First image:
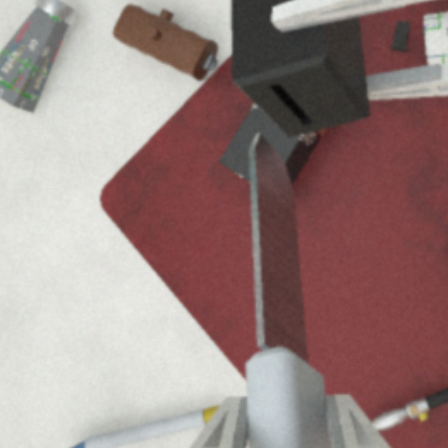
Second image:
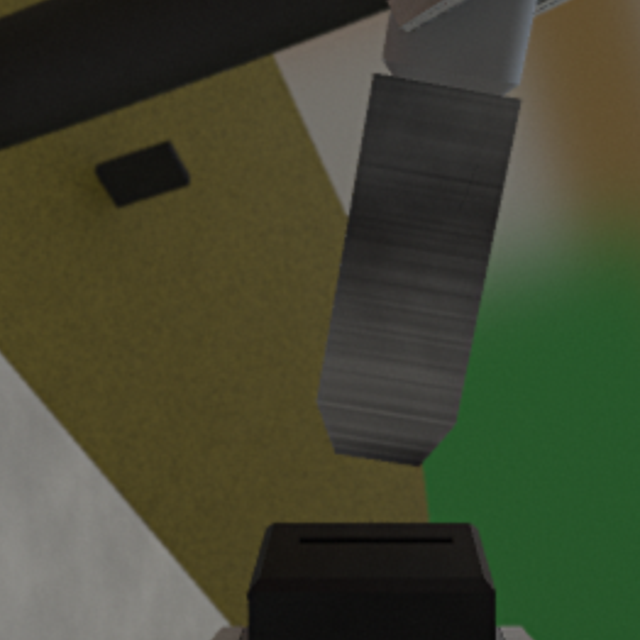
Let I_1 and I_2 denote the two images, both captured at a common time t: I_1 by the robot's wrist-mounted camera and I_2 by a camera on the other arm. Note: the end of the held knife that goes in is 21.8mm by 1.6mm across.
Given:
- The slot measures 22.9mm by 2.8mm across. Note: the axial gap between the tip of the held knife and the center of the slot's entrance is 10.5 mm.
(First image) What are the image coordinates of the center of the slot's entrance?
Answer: [292, 105]
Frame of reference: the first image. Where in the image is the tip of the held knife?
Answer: [270, 146]
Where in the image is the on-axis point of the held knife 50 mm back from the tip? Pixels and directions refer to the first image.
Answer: [282, 326]
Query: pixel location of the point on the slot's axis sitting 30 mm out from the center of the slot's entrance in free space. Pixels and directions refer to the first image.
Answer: [298, 212]
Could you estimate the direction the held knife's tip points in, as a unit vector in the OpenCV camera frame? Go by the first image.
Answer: [-0.07, -0.79, 0.61]
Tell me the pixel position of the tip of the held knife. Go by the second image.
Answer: [377, 459]
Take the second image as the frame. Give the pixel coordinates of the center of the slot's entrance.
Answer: [376, 539]
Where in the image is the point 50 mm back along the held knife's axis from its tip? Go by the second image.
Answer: [436, 142]
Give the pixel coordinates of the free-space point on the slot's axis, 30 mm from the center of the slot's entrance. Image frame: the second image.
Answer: [376, 343]
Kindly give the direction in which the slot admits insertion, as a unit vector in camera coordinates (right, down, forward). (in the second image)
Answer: [0.00, 0.99, 0.11]
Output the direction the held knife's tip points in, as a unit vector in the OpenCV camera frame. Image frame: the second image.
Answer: [-0.17, 0.96, 0.21]
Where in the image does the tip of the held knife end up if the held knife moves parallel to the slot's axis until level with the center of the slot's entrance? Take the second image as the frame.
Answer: [377, 524]
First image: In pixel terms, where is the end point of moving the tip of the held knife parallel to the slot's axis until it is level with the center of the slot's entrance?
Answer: [269, 111]
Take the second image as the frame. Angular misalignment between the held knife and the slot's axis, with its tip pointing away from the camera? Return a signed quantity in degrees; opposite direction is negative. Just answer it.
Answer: 6
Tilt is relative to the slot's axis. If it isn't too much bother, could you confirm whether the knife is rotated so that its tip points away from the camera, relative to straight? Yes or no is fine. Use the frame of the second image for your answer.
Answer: Yes
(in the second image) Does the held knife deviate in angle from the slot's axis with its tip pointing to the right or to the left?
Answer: left
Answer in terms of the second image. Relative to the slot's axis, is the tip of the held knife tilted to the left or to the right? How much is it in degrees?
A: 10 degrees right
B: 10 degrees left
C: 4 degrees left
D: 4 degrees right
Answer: B
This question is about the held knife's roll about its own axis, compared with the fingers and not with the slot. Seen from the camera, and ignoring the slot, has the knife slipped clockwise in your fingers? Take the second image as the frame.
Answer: No
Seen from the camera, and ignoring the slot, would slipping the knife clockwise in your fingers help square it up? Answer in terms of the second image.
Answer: Yes
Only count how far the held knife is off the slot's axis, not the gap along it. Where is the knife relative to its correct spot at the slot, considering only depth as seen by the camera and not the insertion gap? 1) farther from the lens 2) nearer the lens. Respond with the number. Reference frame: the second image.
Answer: 1
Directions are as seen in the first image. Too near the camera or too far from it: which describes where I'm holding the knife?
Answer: Too far from it.
